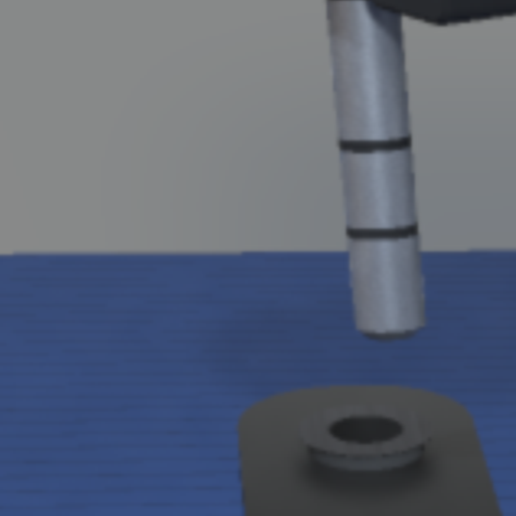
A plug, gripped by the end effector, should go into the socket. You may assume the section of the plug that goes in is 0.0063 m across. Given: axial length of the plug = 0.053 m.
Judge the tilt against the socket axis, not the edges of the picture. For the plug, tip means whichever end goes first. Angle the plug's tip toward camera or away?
away

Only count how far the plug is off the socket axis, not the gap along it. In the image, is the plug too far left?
No

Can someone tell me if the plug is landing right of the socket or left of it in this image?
It's landing right of it.

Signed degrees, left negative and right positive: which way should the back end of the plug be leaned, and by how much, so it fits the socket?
+3°

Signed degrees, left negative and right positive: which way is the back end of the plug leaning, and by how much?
-3°

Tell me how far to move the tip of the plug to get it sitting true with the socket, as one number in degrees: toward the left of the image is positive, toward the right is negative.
3°
